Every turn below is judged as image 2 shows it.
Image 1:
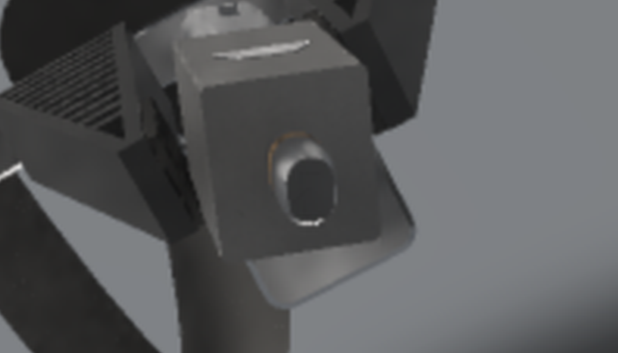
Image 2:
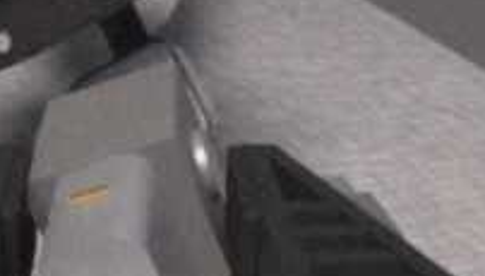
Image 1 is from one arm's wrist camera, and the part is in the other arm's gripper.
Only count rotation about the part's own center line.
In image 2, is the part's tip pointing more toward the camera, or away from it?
Away

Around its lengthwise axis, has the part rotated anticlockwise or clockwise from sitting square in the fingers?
Anticlockwise
